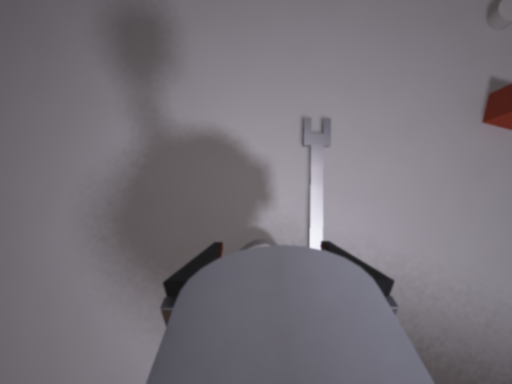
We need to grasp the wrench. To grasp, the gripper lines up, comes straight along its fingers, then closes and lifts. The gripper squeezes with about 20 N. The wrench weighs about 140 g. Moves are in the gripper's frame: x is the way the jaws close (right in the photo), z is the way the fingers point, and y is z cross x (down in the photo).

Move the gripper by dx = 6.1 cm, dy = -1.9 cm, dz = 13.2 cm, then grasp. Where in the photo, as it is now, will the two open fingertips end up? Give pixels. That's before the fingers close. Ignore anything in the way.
(294, 149) and (348, 148)

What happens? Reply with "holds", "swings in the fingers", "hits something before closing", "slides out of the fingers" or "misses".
holds

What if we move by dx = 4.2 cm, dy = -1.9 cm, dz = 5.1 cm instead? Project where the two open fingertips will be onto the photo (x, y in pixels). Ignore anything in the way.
(286, 180) and (363, 179)

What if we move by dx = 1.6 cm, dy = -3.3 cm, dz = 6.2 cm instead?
(251, 157) and (326, 156)

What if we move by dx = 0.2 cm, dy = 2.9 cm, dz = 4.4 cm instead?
(235, 237) and (306, 236)

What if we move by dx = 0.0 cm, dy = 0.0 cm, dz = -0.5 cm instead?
(221, 250) and (322, 249)
